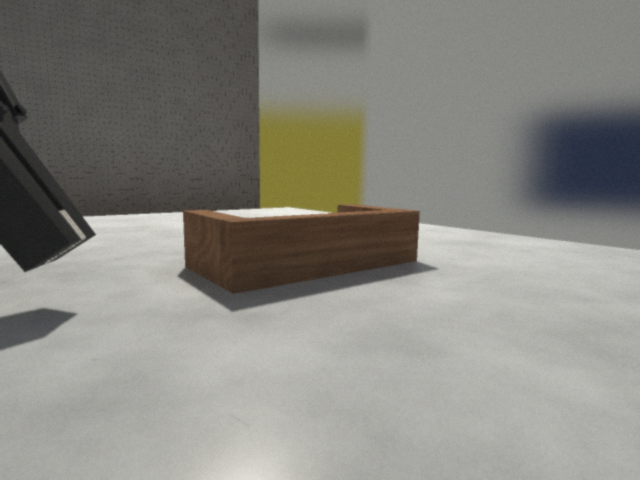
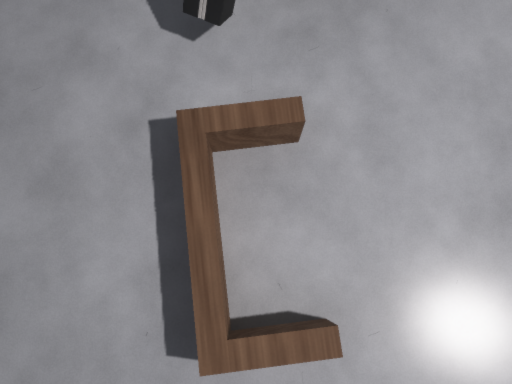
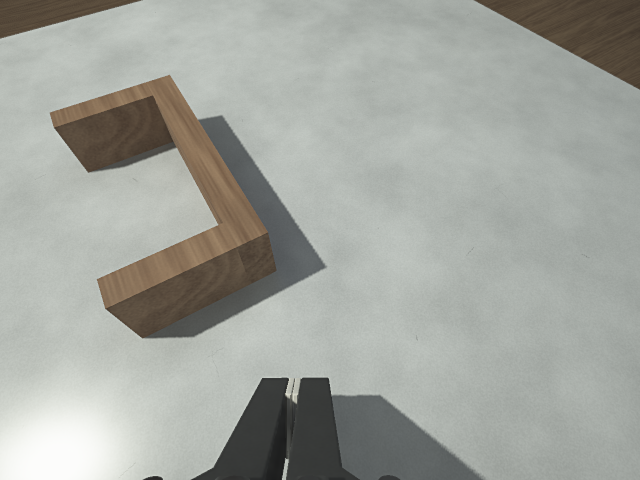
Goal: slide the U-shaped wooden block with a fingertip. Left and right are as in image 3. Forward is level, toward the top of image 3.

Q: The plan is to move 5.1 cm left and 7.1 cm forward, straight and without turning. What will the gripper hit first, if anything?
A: The U-shaped wooden block

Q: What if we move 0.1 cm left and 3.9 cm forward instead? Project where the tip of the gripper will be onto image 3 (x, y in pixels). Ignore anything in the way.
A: (295, 305)

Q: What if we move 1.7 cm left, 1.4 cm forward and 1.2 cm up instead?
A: (244, 357)

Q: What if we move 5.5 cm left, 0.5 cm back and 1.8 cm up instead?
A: (109, 414)
